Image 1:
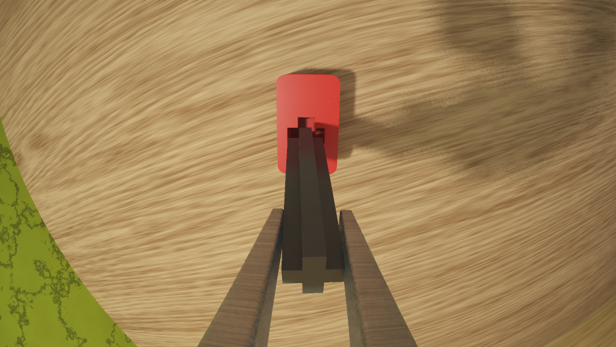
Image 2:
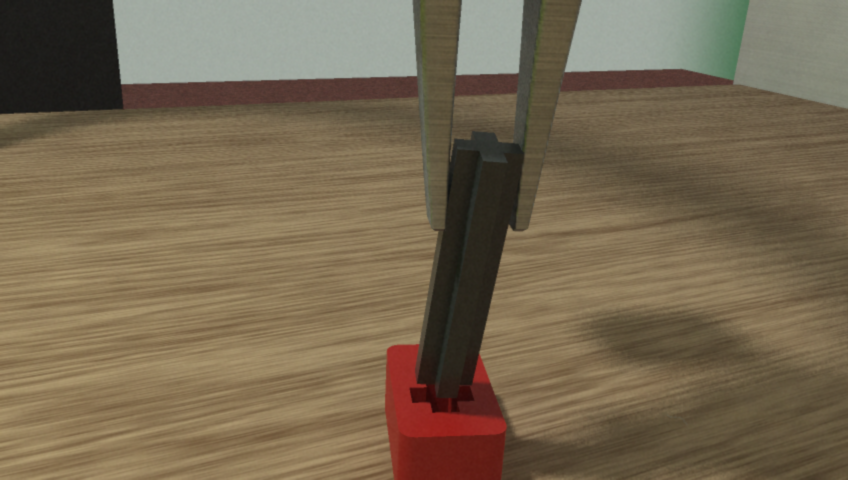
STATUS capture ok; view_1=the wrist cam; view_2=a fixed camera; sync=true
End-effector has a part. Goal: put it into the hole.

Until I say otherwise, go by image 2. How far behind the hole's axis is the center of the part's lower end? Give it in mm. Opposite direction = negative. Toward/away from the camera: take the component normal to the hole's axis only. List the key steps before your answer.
Image 2: tip at [443, 377], hole at [441, 394]
Image 1: tip at [305, 143], hole at [306, 135]
Let g be the gap along the axis, d the offset away from image 2's camera, and s the offset to the right in image 2
s ≈ 0.2 mm
In image 2 it looks 5.6 mm out along the axis: 0.84 g + 0.54 d = 5.6
In image 1 it looks 4.2 mm out along the axis: 0.24 g - 0.97 d + 0.07 s = 4.2
Solving: g = 8.1 mm, d = -2.3 mm
=> -2.3
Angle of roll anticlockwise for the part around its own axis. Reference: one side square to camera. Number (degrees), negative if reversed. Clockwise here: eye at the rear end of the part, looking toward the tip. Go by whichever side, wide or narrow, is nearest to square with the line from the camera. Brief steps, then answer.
Across its tip, its midline runs from [415, 377] to [470, 378]
Square to the camera, that would run from [415, 372] to [470, 383]
So it's rolled about 15° anticlockwise
=> 15
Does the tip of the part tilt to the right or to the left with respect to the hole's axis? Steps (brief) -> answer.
Tip at [443, 377]
50 mm back along its center line: [467, 257]
If it were straight, that would be at [452, 242]
The difference has a component of 15.6 px to the right
At about 3.2 px/mm, that's 15.6 / 3.2 = 4.9 mm
Its rear end leans asin(4.9 / 50) = 6° that way, so its tip points to the left
=> left
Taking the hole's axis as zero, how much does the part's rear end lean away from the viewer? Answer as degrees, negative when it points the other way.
-11
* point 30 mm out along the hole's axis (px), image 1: [304, 150]
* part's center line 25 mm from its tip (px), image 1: [306, 167]
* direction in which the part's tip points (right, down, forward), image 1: [-0.04, -0.55, 0.84]
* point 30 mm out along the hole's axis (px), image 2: [446, 317]
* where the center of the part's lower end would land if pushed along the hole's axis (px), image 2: [441, 398]
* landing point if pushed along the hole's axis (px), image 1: [305, 139]
